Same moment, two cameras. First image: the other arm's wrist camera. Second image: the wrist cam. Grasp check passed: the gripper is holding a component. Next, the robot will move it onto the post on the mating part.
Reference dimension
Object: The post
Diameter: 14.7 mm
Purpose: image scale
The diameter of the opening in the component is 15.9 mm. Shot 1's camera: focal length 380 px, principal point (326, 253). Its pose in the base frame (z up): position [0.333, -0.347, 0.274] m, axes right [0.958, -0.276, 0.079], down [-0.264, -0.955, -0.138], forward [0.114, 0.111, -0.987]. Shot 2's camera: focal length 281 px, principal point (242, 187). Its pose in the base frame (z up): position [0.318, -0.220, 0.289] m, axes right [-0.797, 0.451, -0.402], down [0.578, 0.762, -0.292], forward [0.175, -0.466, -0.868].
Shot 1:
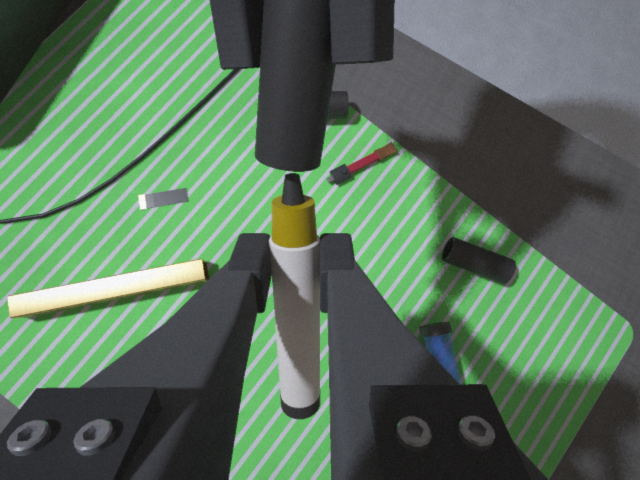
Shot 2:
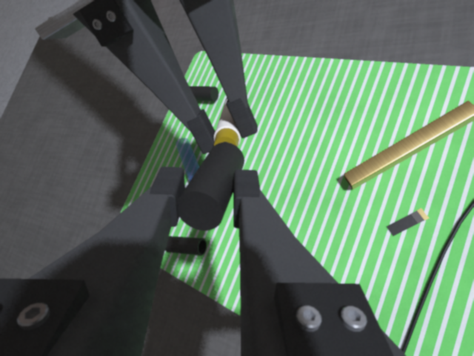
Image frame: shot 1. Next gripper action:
Swing the component's rear end 8° left and 3° away from the camera, pivoting on its leading end. Shift the component 1 mm right and 2 mm towards the camera. Then guide it straight on.
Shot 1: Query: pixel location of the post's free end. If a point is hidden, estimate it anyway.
(292, 175)
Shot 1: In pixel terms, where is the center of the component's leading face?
(287, 160)
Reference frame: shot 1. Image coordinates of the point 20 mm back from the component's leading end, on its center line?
(295, 87)
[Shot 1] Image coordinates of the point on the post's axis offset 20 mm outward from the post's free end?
(289, 103)
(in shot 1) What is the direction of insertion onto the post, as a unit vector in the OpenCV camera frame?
[-0.01, 0.88, 0.48]
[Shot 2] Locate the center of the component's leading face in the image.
(226, 158)
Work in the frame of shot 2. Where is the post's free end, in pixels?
(224, 153)
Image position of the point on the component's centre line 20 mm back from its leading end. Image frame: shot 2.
(217, 177)
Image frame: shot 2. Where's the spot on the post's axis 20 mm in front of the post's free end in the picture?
(220, 171)
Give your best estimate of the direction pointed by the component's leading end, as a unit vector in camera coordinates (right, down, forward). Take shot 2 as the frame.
[0.19, -0.53, 0.82]
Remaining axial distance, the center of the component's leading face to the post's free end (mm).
4 mm
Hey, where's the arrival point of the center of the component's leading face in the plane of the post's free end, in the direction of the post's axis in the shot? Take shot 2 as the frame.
(227, 155)
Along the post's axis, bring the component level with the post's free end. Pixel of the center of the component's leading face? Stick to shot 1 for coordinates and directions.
(288, 173)
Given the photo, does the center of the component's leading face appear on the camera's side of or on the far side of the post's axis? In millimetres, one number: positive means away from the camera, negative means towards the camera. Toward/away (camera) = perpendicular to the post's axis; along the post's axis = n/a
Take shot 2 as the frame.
+1
